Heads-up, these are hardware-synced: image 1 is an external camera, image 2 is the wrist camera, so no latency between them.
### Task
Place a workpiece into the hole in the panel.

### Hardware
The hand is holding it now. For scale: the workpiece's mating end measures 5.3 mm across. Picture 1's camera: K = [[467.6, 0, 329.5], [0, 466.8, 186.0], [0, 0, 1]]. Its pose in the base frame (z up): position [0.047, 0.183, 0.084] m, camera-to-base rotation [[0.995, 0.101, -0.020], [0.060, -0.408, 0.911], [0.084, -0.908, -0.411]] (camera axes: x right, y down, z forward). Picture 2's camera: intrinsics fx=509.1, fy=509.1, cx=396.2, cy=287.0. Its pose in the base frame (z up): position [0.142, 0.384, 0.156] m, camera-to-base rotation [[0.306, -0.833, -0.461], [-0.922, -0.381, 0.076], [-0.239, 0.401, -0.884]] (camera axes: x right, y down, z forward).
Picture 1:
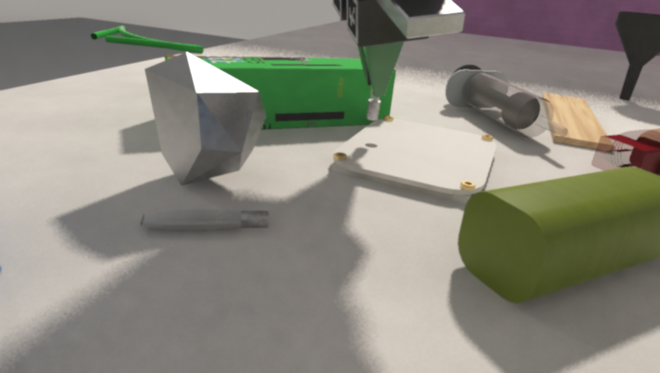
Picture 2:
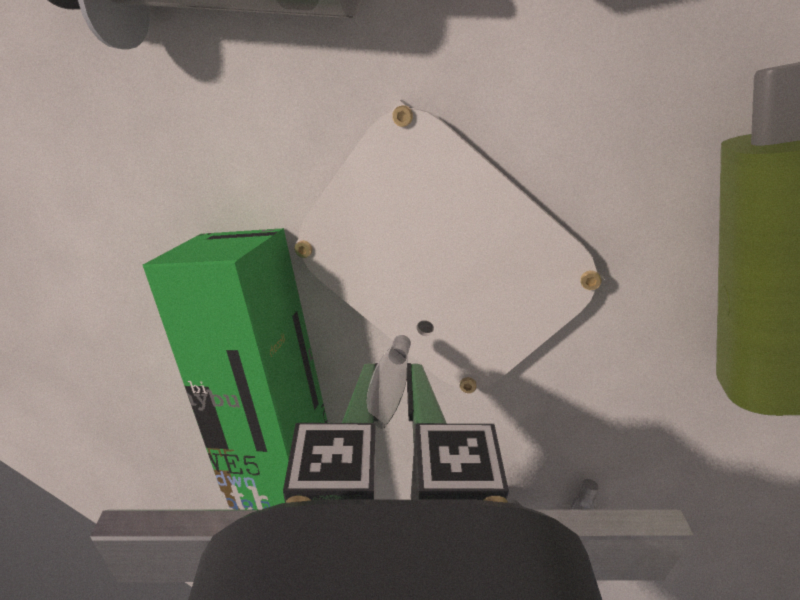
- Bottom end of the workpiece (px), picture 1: x=371, y=118
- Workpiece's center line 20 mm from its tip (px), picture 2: x=389, y=379
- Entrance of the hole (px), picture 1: x=371, y=145
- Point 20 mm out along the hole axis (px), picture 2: x=411, y=361
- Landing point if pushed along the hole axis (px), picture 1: x=369, y=141
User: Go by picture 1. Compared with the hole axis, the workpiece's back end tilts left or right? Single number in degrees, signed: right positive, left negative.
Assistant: 1
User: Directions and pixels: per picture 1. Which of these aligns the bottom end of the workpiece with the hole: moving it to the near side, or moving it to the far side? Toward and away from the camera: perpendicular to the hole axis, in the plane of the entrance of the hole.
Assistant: Near side
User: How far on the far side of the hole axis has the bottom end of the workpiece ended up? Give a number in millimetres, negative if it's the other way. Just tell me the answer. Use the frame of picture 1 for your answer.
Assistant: 4.8
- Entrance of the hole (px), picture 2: x=425, y=328
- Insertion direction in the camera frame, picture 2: [0.24, -0.40, 0.88]
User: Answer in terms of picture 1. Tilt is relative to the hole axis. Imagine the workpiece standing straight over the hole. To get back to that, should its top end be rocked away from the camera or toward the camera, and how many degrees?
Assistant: Away from the camera, 3 degrees.
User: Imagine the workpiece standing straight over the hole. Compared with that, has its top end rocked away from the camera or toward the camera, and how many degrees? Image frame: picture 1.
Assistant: Toward the camera, 3 degrees.
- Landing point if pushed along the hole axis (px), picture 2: x=410, y=324
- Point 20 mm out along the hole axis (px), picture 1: x=376, y=101
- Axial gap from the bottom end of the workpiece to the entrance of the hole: 11.1 mm
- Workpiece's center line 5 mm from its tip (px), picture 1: x=373, y=107
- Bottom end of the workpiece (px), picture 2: x=402, y=342
